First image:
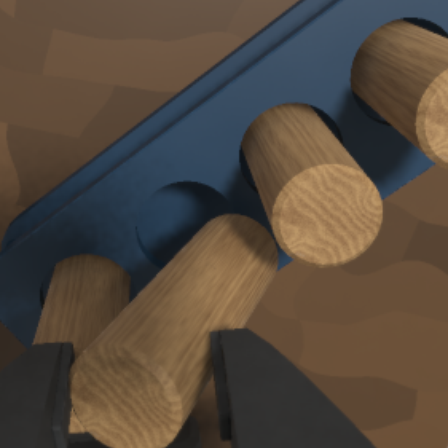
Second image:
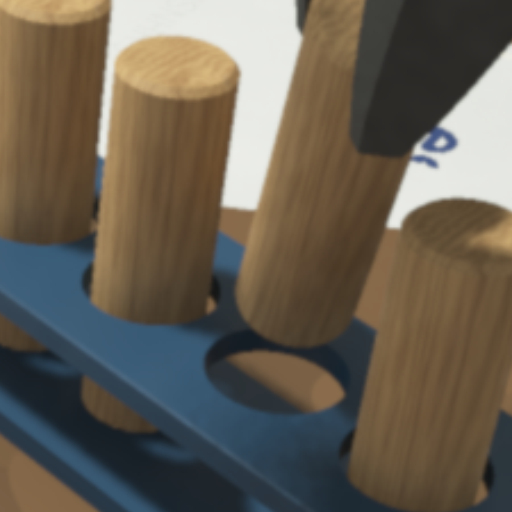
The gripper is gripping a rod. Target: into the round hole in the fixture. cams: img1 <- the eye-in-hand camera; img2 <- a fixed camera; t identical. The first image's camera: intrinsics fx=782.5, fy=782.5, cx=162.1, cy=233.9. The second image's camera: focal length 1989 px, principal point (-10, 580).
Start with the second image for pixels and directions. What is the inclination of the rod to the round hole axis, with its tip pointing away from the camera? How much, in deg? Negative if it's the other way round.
21
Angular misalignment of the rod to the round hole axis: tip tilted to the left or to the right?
left
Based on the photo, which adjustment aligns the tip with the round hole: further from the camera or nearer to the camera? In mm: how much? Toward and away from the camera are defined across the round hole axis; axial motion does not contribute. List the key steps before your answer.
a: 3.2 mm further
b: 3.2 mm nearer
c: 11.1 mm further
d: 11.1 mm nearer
The second image: tip at (294, 300), round hole at (276, 370)
The first image: tip at (237, 253), round hole at (186, 229)
Let g be the gap along the axis, d the offset away from the second image's camera, and s the offset to the right in the second image
s ≈ 0.8 mm
In the second image it looks 10.7 mm out along the axis: 0.82 g + 0.57 d = 10.7
In the first image it looks 10.2 mm across the axis (right is positive): 0.94 d - 0.33 s = 10.2
Solving: g = 5.3 mm, d = 11.1 mm
Answer: d
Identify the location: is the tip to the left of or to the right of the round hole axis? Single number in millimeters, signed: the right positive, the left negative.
0.8
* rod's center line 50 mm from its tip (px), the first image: (147, 369)
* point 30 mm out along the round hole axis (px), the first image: (192, 290)
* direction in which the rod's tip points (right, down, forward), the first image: [0.36, -0.34, 0.87]
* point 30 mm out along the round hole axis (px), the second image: (308, 191)
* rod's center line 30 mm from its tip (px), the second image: (334, 173)
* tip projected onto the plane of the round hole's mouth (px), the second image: (289, 329)
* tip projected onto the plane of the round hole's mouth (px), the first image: (235, 243)
